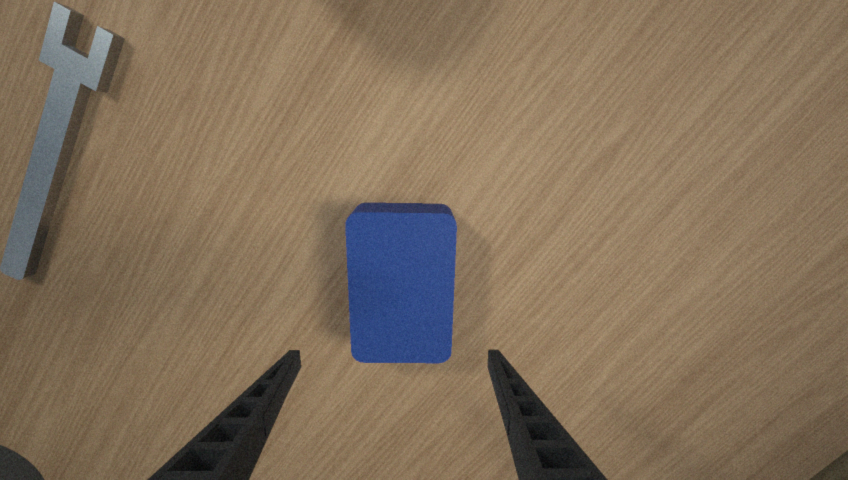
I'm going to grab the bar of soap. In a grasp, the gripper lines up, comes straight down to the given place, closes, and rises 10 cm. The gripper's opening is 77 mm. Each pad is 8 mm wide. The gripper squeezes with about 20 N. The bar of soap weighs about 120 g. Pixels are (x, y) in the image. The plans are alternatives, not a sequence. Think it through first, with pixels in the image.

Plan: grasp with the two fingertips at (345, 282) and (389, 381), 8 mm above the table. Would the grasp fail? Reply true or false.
Way in: clear.
The fingers overlap it by 20 mm from their tips.
They meet a corner or a slope.
That's too steep for friction to hold.
Answer: true

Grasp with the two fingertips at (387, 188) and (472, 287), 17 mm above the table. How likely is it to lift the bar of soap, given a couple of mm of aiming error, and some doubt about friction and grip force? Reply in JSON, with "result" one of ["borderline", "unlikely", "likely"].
Way in: clear.
The fingers overlap it by 10 mm from their tips.
They meet a corner or a slope.
That's too steep for friction to hold.
Answer: {"result": "unlikely"}

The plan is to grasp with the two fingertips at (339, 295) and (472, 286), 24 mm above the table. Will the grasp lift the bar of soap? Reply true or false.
Way in: clear.
The fingers overlap it by 3 mm from their tips.
Width at the pads: 60 mm
Once gripped, the pads press on it about 5° from head-on.
Weight: about 120 g
Center of mass: (402, 283), 1 mm horizontally from the middle of where it's gripped
The pads can hold that.
Answer: true

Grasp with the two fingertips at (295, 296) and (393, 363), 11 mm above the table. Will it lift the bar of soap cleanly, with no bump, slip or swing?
Way in: clear.
The fingers overlap it by 17 mm from their tips.
They only catch its edge, so the first finger pushes it aside.
Answer: No.

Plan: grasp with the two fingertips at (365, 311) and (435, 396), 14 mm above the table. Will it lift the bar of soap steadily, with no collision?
Way in: a finger hits the bar of soap at (367, 317).
Answer: No.

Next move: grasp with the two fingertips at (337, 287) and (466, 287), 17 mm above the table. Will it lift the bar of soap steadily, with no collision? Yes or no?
Way in: clear.
The fingers overlap it by 10 mm from their tips.
Width at the pads: 59 mm
Once gripped, the pads press on it head-on.
Weight: about 120 g
Center of mass: (402, 283), 1 mm horizontally from the middle of where it's gripped
The pads can hold that.
Answer: Yes

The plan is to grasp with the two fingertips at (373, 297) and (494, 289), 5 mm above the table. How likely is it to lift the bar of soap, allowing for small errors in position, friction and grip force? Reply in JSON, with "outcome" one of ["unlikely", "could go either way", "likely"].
Way in: a finger hits the bar of soap at (368, 308).
Answer: {"outcome": "unlikely"}
